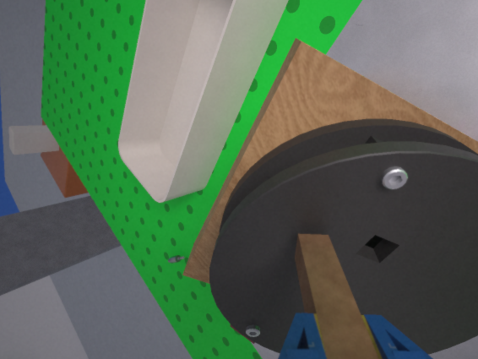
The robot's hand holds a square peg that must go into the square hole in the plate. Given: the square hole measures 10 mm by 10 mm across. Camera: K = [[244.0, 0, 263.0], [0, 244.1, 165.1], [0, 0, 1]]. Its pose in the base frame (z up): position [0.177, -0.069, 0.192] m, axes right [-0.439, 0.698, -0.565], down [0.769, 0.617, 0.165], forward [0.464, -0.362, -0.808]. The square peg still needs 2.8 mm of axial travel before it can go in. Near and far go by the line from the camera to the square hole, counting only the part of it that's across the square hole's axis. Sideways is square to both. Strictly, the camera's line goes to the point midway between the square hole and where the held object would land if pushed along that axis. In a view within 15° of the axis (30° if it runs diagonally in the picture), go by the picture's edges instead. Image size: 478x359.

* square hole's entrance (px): (377, 249)
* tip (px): (311, 246)
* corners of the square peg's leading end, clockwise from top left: (297, 233), (328, 234), (323, 258), (294, 257)
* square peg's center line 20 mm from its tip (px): (327, 303)
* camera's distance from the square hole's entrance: 9.3 cm
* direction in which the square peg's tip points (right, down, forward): [-0.02, -0.39, 0.92]
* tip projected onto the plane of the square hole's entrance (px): (309, 239)
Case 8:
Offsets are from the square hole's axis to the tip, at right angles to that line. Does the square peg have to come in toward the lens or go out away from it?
out
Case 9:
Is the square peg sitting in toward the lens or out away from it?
in
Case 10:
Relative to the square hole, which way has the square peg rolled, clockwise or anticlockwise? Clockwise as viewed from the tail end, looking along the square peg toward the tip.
anticlockwise
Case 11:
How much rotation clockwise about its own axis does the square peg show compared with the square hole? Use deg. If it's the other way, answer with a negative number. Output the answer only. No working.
-23
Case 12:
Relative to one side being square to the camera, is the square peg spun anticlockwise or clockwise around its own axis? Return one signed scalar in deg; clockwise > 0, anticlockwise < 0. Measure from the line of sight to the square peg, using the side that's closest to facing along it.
20
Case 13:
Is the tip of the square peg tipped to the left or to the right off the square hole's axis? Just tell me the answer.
left
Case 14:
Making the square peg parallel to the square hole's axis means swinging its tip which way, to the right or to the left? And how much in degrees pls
right, 6 degrees
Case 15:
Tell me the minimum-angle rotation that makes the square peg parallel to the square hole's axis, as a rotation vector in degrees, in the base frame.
[0, 6, -5]
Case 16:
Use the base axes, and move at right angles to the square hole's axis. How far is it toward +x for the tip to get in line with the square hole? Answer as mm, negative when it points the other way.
-7
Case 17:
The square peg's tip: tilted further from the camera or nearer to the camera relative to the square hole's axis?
further
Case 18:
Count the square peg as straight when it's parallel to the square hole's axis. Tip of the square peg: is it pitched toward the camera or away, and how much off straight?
Away, 6°
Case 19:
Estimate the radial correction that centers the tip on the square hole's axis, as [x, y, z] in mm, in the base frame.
[-6.6, 17.6, -13.1]
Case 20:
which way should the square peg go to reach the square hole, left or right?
right
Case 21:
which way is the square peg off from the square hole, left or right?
left
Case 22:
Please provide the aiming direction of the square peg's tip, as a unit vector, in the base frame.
[0.14, -0.59, -0.80]
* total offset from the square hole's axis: 23 mm
